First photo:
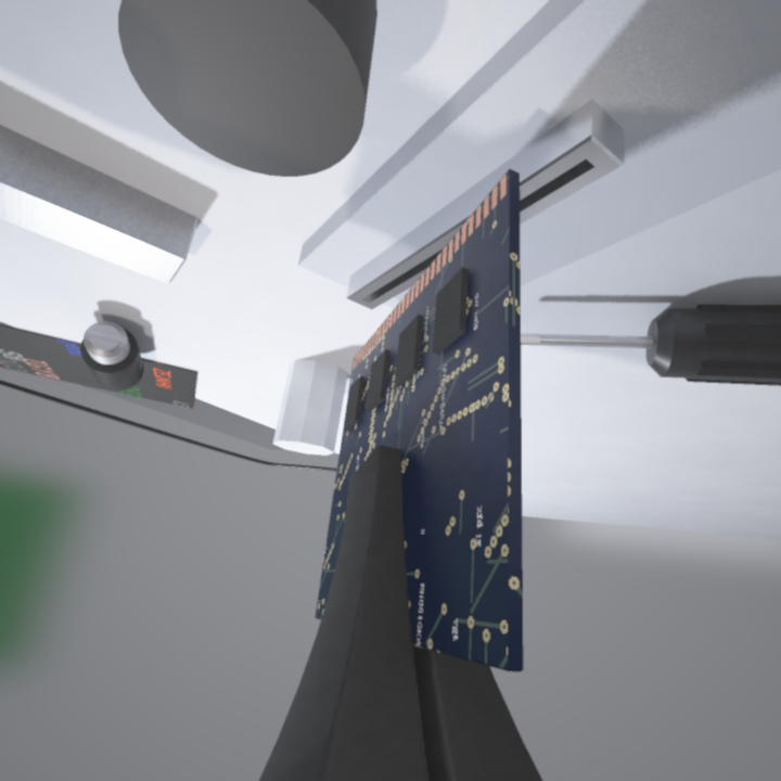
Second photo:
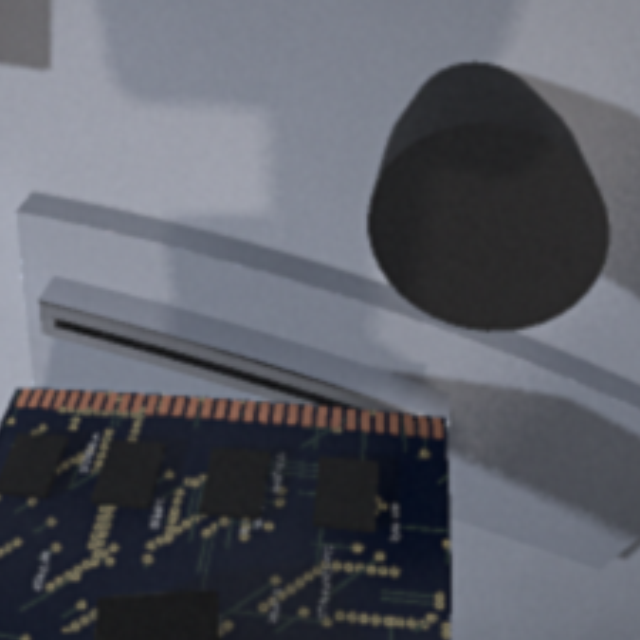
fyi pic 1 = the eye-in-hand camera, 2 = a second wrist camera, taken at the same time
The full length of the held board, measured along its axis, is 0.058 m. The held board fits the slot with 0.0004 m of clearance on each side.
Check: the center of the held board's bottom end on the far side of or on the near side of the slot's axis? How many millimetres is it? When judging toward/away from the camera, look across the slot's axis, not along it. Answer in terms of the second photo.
near side, 7.3 mm
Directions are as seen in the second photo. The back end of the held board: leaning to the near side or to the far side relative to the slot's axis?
near side
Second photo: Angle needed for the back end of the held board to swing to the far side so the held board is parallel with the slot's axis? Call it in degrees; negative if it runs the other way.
2
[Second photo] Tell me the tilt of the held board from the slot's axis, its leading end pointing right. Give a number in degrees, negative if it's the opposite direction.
-6
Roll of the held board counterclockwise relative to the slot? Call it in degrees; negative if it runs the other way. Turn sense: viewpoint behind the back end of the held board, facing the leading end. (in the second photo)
13
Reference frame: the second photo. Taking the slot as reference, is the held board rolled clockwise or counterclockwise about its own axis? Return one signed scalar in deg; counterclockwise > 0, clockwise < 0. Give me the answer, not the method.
13
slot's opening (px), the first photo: [448, 250]
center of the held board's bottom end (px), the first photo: [412, 292]
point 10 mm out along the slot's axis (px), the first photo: [443, 293]
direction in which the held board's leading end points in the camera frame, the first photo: [0.10, -0.91, 0.40]
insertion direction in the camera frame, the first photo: [0.13, -0.94, 0.30]
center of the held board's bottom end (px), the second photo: [221, 401]
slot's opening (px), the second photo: [236, 374]
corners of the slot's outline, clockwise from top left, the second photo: [55, 318], [423, 429], [418, 437], [56, 327]
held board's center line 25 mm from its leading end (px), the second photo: [188, 551]
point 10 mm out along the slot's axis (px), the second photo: [220, 419]
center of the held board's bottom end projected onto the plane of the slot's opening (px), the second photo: [243, 342]
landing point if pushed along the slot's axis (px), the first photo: [419, 234]
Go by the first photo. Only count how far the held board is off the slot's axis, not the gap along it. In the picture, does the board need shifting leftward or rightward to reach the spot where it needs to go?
It needs shifting rightward.
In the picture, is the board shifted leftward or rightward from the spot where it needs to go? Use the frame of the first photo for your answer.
It's shifted leftward.
